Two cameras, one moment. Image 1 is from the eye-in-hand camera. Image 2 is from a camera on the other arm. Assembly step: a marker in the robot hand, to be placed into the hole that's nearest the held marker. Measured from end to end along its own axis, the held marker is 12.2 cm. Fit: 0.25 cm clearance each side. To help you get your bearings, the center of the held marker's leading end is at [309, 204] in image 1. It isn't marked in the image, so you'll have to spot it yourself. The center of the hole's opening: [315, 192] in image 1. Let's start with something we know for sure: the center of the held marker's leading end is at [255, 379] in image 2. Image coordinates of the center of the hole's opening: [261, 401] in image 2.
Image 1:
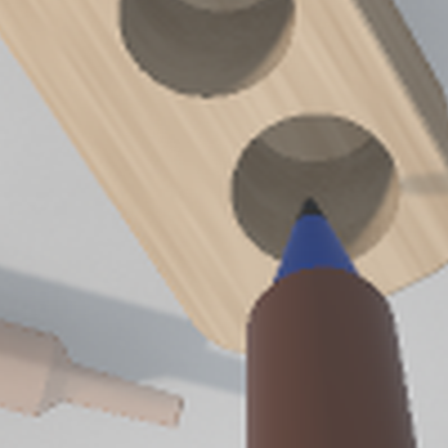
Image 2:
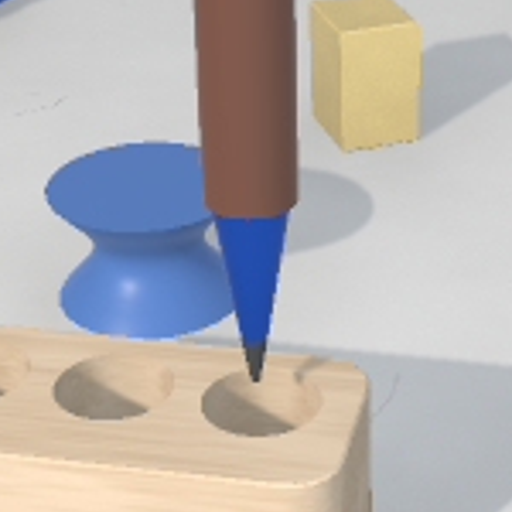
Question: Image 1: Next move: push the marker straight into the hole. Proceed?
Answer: Yes. It's lined up and straight, so guide it straight in.
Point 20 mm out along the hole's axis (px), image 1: [316, 267]
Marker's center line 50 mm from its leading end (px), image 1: [329, 431]
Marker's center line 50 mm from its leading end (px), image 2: [247, 84]
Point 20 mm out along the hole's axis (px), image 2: [256, 293]
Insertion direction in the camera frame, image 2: [-0.01, 0.86, 0.51]
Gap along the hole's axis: 4.3 mm
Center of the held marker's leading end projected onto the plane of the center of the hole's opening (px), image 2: [256, 402]
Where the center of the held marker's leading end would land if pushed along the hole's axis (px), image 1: [309, 189]

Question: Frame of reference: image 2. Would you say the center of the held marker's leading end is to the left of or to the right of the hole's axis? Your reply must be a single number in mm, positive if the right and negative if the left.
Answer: -0.8
